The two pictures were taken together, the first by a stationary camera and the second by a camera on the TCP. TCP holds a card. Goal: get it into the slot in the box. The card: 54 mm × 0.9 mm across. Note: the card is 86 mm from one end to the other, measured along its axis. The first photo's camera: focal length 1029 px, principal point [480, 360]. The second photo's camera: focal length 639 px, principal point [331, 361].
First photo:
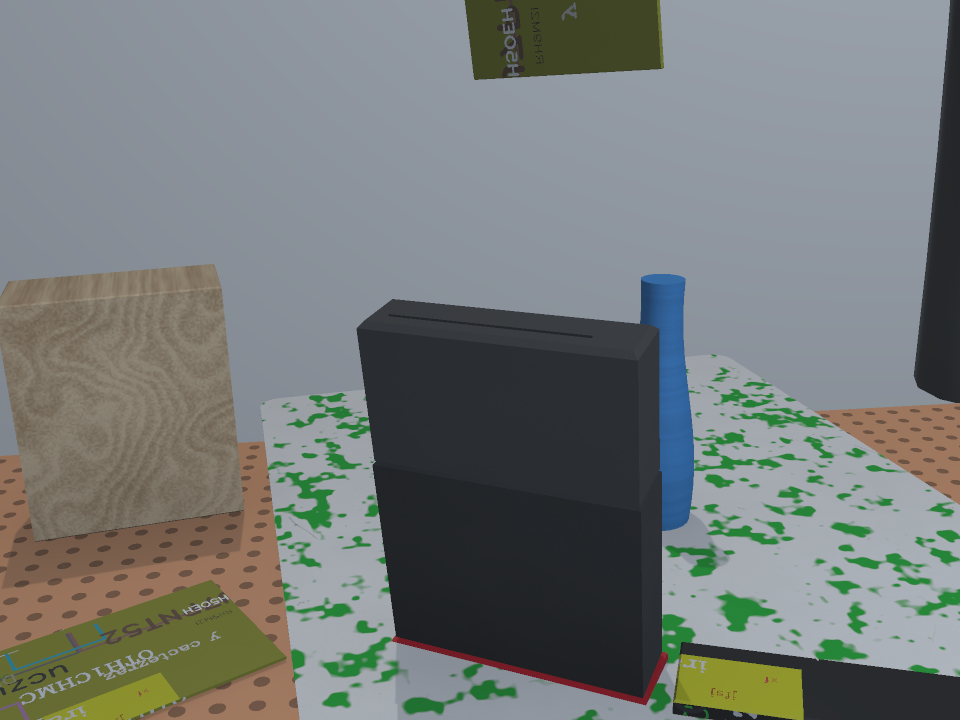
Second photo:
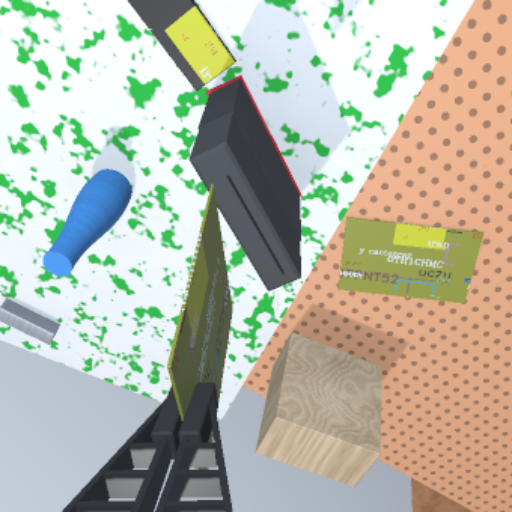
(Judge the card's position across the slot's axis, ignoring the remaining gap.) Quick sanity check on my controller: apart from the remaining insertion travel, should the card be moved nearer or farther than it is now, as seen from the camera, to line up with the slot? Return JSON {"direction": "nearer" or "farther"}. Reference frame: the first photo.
{"direction": "farther"}

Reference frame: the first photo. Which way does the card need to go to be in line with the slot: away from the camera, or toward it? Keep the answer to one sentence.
It needs to go away from the camera.

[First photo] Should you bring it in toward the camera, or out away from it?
Out away from it

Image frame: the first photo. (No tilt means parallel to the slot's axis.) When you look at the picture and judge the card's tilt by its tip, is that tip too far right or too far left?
The tip is too far right.

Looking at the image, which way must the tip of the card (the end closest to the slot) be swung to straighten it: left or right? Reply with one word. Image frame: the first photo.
left

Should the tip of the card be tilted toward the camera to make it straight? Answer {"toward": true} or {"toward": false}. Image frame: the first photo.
{"toward": false}

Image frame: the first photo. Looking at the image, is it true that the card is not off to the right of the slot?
No

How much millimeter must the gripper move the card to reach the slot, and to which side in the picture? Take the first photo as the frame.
20.2 mm to the left
